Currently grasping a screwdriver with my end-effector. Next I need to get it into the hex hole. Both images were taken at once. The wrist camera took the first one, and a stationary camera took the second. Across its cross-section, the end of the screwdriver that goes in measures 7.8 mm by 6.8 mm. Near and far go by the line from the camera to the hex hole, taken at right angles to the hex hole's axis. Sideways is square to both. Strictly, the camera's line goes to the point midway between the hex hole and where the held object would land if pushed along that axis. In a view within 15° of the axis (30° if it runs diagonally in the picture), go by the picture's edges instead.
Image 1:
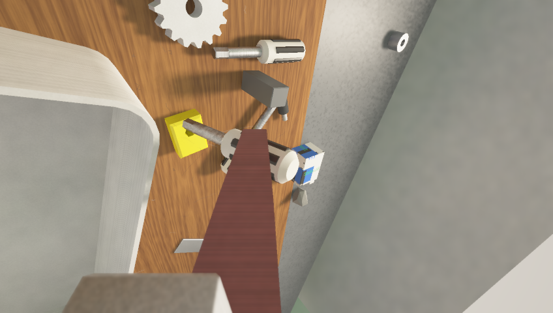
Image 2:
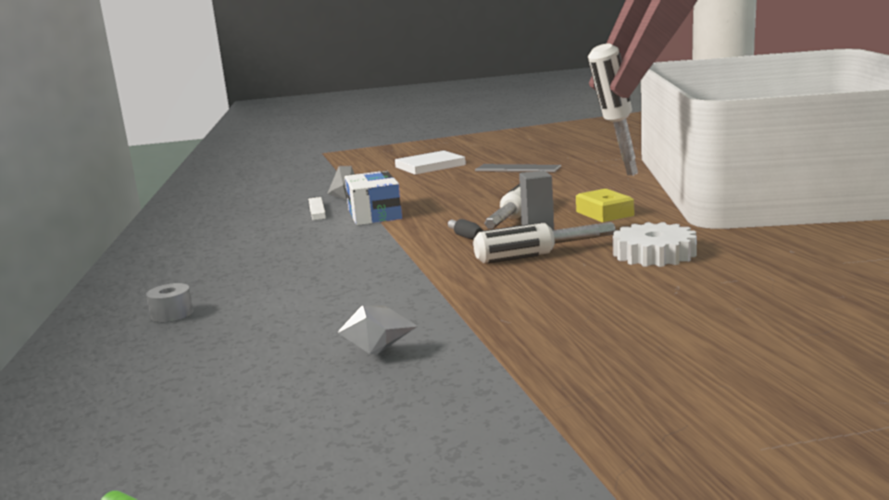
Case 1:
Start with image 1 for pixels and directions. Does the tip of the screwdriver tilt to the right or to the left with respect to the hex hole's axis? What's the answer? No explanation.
Left
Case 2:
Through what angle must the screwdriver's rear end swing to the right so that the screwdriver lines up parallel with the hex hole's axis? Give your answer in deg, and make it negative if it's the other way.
-17
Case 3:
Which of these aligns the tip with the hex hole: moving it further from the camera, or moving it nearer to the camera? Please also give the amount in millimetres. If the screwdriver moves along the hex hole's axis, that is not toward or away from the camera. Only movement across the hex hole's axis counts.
Further, 19.7 mm
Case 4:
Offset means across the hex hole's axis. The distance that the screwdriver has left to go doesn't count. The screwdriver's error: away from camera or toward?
Toward the camera.
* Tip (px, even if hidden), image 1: (186,123)
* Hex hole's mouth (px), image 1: (190,132)
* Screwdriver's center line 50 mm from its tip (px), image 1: (243,148)
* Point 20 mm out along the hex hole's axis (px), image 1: (201,144)
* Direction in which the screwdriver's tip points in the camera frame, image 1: [-0.81, -0.34, 0.49]
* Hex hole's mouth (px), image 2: (608,197)
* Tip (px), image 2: (632,173)
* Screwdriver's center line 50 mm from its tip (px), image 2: (614,99)
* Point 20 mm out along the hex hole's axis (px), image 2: (607,166)
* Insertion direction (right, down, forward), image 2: [0.08, 0.95, 0.31]
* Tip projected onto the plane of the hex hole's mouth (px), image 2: (632,201)
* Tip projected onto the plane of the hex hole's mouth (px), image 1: (176,112)
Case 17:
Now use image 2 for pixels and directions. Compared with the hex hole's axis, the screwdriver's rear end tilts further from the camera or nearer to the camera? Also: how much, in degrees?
Nearer, 12°
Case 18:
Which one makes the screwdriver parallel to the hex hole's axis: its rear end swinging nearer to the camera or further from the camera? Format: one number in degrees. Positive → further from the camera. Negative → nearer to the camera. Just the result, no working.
12
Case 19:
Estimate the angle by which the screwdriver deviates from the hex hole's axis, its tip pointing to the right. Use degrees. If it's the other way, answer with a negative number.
12
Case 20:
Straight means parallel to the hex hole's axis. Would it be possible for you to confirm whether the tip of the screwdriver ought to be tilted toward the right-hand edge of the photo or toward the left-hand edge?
It ought to be tilted toward the left-hand edge.
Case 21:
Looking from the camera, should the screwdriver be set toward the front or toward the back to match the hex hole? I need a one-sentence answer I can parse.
It should be set toward the back.
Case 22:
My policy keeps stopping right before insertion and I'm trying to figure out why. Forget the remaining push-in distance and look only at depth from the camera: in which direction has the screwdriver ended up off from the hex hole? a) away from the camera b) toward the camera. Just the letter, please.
b
